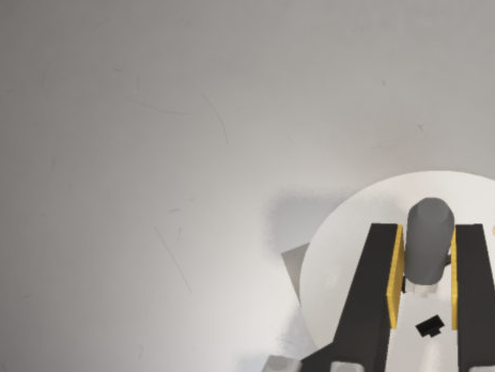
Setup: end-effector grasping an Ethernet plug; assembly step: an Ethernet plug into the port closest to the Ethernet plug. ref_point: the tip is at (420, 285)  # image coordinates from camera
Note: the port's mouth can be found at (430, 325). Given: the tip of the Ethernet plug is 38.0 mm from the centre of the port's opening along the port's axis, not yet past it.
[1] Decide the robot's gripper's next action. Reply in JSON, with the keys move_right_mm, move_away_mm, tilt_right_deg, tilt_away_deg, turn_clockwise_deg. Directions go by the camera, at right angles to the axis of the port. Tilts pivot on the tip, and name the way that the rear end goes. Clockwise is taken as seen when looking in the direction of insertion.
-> {"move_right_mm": 1.6, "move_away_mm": -3.0, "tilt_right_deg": -7, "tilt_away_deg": 2, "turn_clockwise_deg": -31}
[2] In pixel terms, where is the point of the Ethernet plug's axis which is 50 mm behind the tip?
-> (432, 212)
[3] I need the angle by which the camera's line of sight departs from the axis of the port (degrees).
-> 21°
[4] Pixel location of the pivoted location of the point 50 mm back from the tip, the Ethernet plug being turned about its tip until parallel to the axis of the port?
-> (411, 209)
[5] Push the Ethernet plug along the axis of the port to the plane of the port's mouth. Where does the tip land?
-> (425, 320)
